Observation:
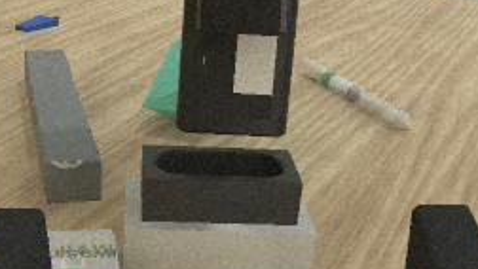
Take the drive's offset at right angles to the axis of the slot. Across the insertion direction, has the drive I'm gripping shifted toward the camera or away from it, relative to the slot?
It has shifted away from the camera.

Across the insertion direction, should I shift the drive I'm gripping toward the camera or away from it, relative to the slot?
I should shift it toward the camera.

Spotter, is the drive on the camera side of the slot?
No

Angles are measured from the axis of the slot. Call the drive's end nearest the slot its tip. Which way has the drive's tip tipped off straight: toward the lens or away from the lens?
Toward the lens, by 7°.

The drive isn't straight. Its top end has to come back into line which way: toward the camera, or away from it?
toward

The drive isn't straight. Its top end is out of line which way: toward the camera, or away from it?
away

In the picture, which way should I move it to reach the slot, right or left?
left

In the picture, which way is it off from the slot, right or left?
right
